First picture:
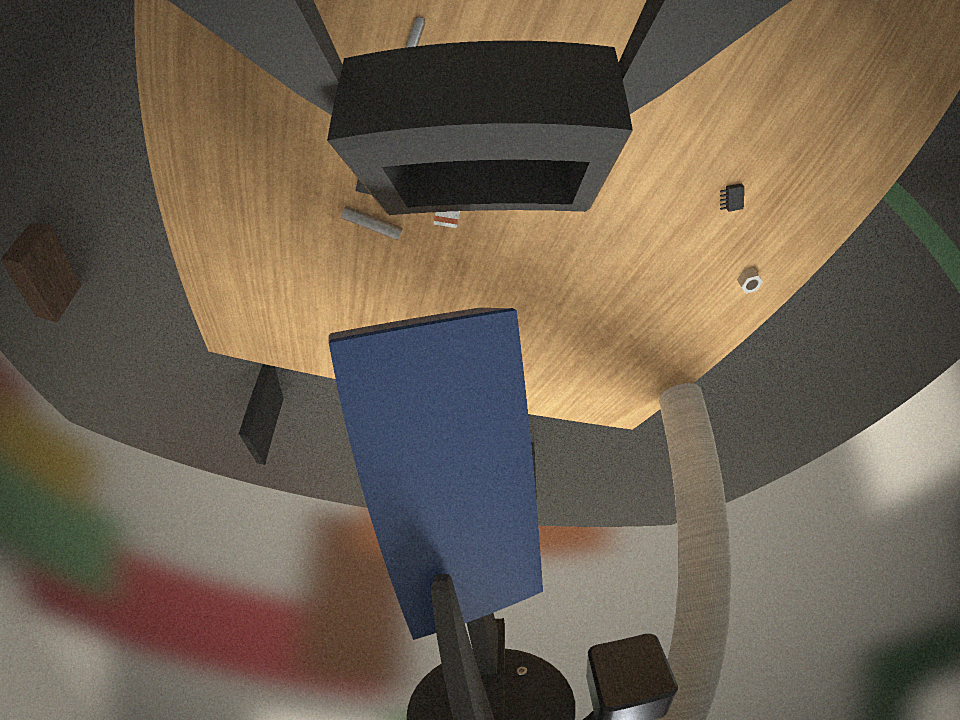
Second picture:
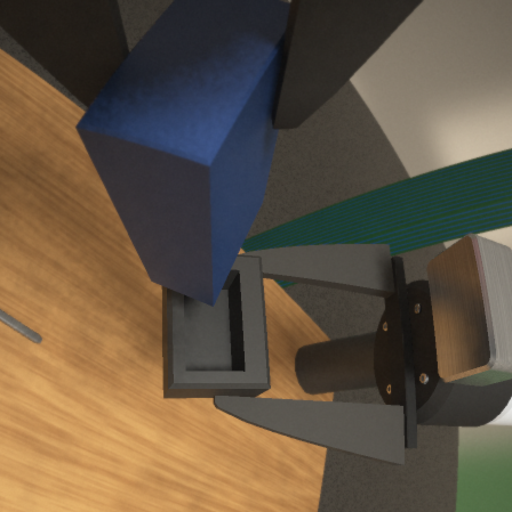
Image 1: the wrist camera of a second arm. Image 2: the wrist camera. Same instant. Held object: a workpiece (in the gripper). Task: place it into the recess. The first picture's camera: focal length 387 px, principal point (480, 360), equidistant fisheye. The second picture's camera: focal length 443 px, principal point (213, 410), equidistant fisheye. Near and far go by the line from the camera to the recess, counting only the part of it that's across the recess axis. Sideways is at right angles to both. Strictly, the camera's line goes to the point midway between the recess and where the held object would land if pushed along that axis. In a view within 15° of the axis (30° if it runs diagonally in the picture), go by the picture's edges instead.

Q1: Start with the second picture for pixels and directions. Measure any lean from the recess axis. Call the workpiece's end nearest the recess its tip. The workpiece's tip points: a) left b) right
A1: b
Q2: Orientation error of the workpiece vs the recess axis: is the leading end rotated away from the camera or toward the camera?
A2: away
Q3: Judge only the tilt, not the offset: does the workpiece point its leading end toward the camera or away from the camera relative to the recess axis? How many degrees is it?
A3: away, 11°
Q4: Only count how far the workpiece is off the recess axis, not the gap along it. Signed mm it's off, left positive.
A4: 13.4 mm
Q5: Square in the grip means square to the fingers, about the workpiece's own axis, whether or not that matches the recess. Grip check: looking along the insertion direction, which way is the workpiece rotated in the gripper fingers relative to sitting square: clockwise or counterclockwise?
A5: Clockwise
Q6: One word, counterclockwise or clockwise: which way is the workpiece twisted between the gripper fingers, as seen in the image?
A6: clockwise
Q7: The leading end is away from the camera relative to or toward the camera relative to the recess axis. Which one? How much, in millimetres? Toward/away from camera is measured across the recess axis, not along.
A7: away, 12.4 mm
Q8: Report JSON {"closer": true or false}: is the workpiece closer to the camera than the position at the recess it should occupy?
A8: {"closer": false}
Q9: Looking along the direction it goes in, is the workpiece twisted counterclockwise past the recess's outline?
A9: No.
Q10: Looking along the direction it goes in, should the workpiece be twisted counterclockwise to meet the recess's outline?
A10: Yes.
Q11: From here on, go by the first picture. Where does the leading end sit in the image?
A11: (415, 320)
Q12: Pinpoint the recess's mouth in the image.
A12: (487, 184)
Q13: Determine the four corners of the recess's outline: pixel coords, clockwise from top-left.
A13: (381, 167), (589, 162), (572, 204), (407, 207)
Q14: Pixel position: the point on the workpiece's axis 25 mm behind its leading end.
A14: (432, 422)
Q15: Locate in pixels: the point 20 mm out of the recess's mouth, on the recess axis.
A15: (487, 269)
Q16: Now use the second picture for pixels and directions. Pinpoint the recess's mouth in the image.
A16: (213, 317)
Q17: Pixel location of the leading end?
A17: (208, 240)
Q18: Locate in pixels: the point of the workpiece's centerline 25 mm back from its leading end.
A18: (206, 206)
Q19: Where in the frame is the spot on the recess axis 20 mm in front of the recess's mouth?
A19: (225, 298)
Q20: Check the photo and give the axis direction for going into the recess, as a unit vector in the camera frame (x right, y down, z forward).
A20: [-0.19, 0.13, 0.97]
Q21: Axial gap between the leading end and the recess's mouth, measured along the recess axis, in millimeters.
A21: 30.0 mm
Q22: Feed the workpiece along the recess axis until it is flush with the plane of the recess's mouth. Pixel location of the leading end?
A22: (194, 277)
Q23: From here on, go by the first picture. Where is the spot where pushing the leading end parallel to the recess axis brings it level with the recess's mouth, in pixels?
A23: (419, 199)
